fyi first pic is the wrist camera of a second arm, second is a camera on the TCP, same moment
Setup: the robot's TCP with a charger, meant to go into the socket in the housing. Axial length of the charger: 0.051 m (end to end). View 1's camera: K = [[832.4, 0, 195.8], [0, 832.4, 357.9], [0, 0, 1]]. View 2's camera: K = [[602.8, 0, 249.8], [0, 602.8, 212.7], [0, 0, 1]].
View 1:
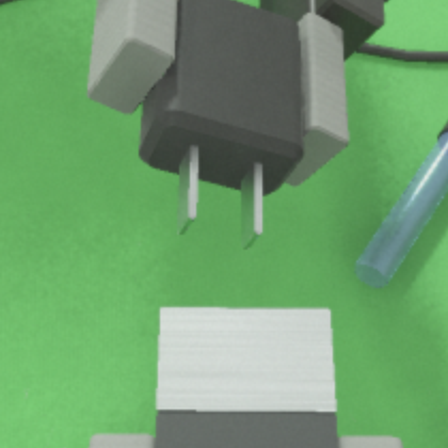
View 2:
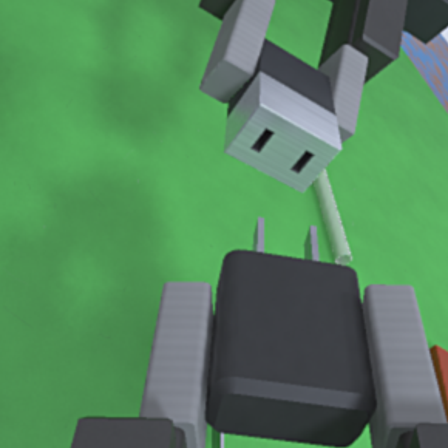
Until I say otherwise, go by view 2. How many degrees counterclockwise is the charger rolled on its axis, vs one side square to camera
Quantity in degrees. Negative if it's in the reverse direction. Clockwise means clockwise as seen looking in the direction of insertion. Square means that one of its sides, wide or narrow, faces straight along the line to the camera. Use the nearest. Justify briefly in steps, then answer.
Across its leading end, its midline runs from (255, 225) to (312, 234)
Square to the camera, that would run from (255, 231) to (313, 229)
So it's rolled about 14° clockwise
So: -14

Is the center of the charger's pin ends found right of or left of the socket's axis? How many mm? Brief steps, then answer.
Leading end at (284, 230), socket at (282, 151)
Gap along the axis ≈ 23.2 mm
Pushed straight in, it lands at (282, 173)
Its miss has a component of 1.4 px left
Scale that way ≈ 3.73 px/mm
Offset = 1.4 / 3.73 = 0.4 mm
So: left, 0.4 mm

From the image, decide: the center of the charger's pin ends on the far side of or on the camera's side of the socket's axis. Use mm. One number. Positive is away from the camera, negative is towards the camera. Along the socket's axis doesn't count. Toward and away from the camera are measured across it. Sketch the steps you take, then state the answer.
View 2: leading end at (284, 230), socket at (282, 151)
View 1: leading end at (219, 234), socket at (242, 333)
Let g be the gap along the axis, d the offset away from view 2's camera, and s the offset to the right in view 2
s ≈ -0.4 mm
In view 2 it looks 19.0 mm out along the axis: 0.57 g + 0.82 d = 19.0
In view 1 it looks 17.9 mm out along the axis: 0.89 g - 0.36 d + 0.28 s = 17.9
Solving: g = 23.1 mm, d = 7.1 mm
So: 7.1

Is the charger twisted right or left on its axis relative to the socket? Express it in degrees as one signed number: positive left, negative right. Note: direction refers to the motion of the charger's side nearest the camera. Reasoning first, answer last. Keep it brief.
Across its leading end, its midline runs from (255, 225) to (312, 234)
Matched to the socket, that would run from (259, 218) to (308, 242)
So it's rolled about 21° left
So: 21

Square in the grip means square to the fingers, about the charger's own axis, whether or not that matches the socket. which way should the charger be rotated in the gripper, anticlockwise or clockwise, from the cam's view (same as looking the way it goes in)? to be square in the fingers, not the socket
anticlockwise

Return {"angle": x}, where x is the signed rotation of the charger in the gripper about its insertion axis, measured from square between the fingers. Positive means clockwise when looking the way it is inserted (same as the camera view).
{"angle": 11}
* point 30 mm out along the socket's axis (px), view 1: (241, 183)
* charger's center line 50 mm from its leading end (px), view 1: (223, 30)
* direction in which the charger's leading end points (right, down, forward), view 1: [-0.03, 0.90, -0.43]
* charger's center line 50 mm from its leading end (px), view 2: (289, 414)
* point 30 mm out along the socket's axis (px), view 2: (285, 227)
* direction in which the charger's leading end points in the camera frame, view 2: [0.03, -0.64, 0.77]
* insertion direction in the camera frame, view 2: [0.02, -0.65, 0.76]
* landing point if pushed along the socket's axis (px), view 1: (218, 349)

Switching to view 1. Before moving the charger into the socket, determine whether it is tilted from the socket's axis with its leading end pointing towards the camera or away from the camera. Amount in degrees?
0°
